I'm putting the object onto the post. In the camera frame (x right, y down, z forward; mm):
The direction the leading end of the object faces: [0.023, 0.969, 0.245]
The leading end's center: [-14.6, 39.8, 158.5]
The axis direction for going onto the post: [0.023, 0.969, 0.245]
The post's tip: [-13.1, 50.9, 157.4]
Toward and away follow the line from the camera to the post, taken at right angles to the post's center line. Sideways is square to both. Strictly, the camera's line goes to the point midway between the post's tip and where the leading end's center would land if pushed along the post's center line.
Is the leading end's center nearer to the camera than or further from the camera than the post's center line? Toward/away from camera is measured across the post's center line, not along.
further
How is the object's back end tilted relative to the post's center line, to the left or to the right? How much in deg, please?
0 degrees
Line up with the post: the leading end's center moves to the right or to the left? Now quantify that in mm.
right, 0.8 mm
